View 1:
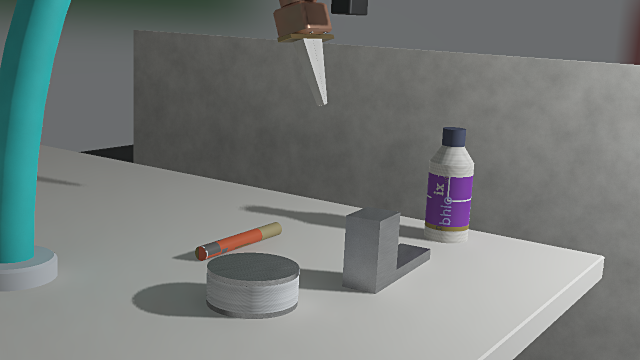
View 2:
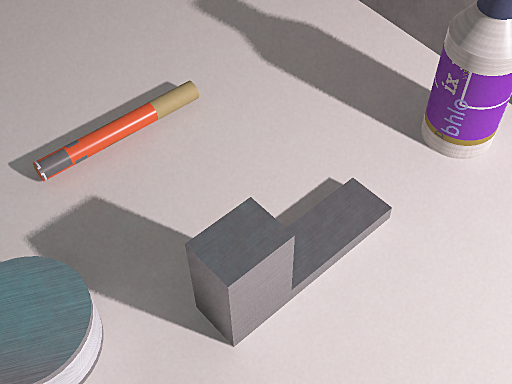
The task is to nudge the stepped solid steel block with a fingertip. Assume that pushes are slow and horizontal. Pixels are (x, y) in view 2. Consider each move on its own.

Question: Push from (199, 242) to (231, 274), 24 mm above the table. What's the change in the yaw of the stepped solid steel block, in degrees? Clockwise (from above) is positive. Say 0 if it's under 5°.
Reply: -8

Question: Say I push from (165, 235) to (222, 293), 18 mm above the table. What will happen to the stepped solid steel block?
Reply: It slides, and turns counterclockwise by about 10° (seen from above).

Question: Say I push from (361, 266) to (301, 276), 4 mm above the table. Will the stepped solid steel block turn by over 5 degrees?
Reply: Yes

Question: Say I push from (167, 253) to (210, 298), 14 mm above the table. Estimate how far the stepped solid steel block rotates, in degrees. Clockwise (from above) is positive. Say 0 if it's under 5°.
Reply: -9
